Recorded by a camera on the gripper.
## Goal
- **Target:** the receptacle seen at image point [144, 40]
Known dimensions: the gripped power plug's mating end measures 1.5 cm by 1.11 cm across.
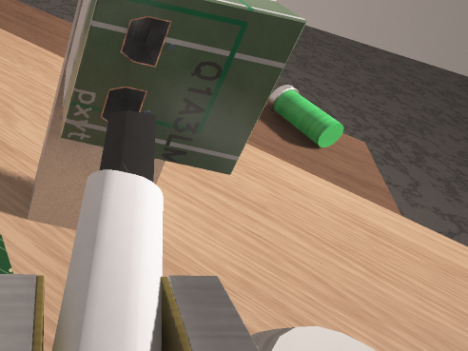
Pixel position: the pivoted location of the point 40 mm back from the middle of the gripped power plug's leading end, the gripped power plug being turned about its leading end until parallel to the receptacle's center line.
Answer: (161, 308)

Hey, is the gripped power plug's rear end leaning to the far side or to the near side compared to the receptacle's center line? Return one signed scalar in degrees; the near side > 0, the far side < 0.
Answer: -9

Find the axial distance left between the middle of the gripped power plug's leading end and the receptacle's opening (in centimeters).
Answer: 2.53 cm

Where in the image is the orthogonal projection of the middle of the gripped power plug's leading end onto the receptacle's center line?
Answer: (160, 84)

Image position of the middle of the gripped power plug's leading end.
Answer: (129, 130)

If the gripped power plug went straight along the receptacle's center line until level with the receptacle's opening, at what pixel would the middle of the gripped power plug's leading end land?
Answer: (120, 78)

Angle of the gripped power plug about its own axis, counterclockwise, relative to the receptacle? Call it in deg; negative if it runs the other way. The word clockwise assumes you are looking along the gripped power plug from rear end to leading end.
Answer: +11

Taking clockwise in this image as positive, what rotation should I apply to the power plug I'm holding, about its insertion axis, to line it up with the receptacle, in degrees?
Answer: +11°

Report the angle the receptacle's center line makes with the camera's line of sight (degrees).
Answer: 26 degrees

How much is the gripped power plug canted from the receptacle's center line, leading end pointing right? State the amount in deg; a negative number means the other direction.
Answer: +14

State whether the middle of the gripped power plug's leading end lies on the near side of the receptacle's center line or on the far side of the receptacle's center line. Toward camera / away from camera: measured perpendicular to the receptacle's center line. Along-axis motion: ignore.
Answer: far side
